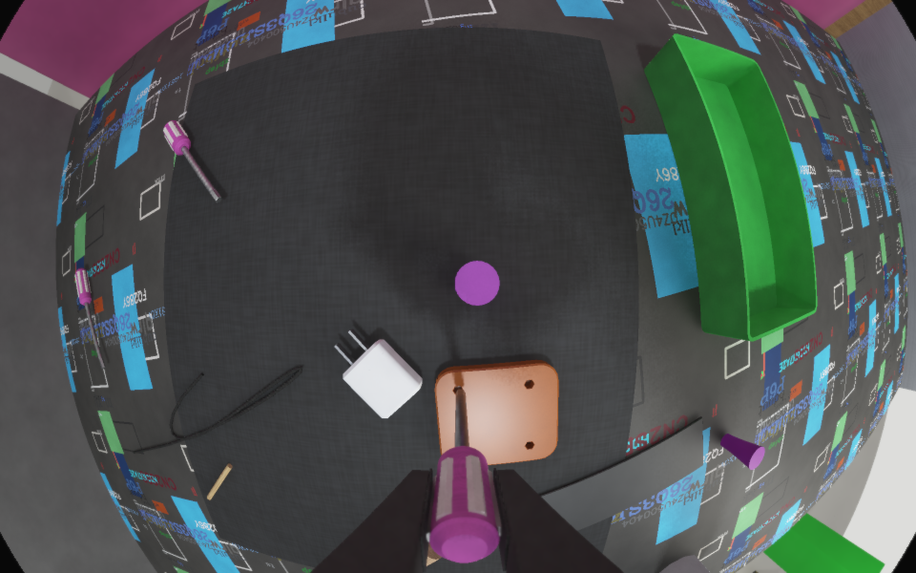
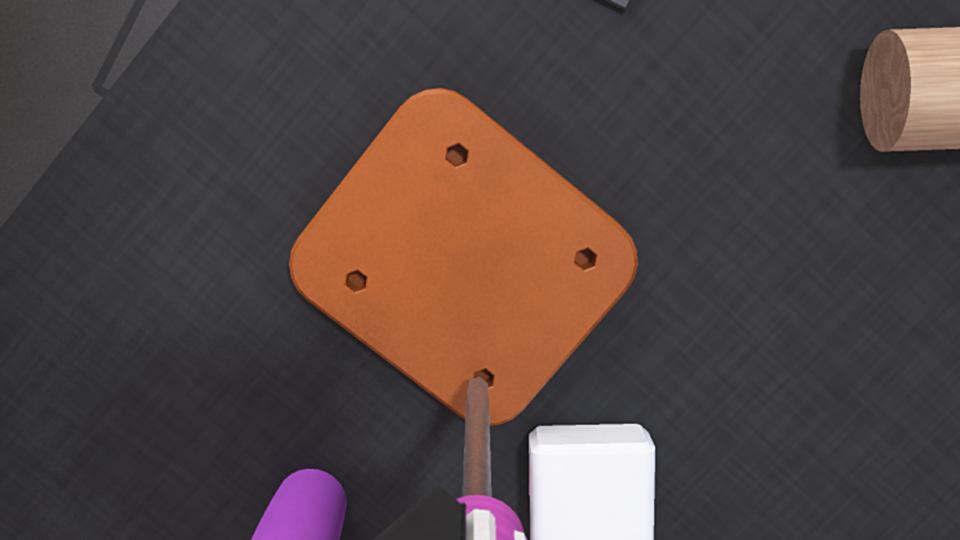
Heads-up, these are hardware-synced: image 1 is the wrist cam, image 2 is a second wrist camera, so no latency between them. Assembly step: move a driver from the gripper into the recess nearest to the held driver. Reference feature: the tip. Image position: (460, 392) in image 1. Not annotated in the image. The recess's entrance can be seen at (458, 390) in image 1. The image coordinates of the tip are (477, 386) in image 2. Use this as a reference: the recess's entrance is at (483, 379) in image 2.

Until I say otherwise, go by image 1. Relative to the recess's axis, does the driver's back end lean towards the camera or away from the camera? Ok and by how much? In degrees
0 degrees

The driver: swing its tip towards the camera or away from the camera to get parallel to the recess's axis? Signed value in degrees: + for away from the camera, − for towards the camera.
0

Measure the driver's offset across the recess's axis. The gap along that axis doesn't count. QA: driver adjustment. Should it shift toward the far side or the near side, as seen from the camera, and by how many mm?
Far side, 0.7 mm

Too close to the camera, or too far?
Too close.

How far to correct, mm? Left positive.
1.5 mm

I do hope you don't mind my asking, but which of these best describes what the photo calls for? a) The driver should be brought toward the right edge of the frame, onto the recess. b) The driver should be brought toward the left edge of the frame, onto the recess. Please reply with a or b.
b
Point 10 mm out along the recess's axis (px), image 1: (458, 396)
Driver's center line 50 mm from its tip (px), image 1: (461, 431)
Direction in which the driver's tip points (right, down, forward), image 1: [0.00, 0.00, 1.00]
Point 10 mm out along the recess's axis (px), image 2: (483, 393)
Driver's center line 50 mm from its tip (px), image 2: (477, 469)
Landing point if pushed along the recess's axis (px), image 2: (477, 378)
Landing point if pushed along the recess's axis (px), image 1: (460, 389)
